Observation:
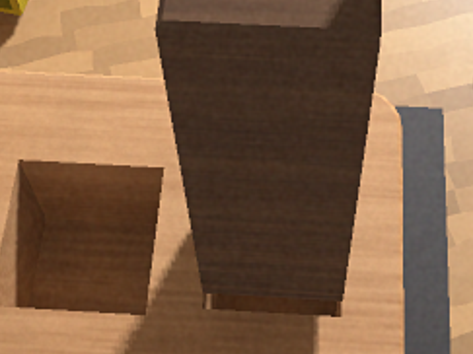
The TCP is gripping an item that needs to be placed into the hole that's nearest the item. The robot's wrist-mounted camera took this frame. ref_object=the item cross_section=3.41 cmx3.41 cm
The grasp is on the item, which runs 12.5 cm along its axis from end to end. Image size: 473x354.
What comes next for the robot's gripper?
It's lined up and straight, so slide it straight in.
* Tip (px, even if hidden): [276, 231]
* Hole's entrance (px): [275, 245]
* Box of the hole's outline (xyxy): [202, 179, 344, 317]
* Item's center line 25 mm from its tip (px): [276, 192]
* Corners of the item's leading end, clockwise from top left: [219, 169], [341, 176], [338, 298], [207, 290]
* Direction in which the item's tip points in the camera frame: [0.01, 0.57, 0.82]
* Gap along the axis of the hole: 9.9 mm
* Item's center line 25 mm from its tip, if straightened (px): [276, 192]
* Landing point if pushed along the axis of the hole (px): [276, 245]
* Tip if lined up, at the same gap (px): [275, 231]
